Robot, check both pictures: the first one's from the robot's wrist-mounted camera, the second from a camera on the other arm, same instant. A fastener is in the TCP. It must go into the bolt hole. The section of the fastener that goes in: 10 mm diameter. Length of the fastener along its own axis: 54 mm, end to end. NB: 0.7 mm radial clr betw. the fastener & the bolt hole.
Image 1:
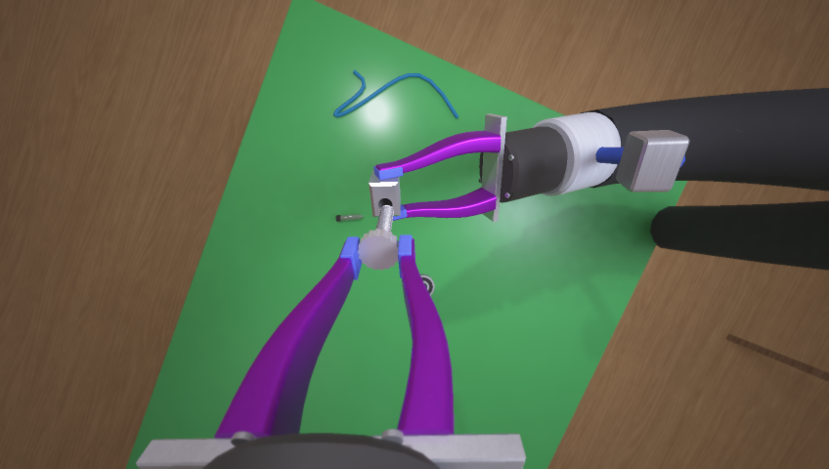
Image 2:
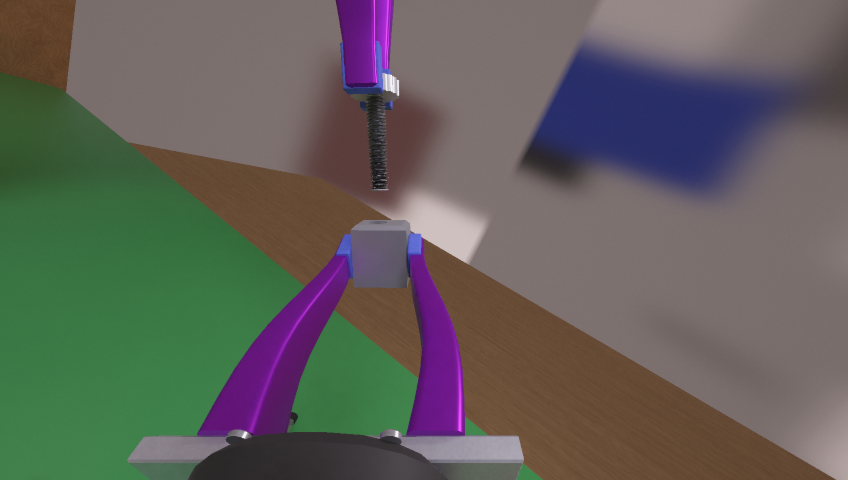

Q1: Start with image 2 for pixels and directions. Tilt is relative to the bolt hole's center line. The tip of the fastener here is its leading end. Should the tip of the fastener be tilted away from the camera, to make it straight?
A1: Yes
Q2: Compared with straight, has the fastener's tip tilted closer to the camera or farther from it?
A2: Closer to the camera.
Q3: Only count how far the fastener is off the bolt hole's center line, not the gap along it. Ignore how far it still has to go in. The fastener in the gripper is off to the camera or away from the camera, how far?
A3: To the camera, 3.2 mm.
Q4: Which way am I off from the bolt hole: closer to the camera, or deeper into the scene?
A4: Closer to the camera.
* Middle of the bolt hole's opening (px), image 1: (385, 204)
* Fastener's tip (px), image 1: (387, 211)
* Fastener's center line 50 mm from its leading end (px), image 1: (379, 249)
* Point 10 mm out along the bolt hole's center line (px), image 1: (384, 210)
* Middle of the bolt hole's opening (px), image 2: (376, 222)
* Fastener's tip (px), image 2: (379, 190)
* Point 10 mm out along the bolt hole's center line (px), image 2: (375, 204)
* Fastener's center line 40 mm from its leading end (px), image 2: (375, 110)
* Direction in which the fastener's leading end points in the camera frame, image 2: [0.02, 0.98, 0.18]
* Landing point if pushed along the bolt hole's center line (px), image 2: (380, 223)
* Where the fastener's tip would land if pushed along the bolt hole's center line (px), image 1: (388, 201)
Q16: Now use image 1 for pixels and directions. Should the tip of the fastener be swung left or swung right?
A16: It should be swung left.
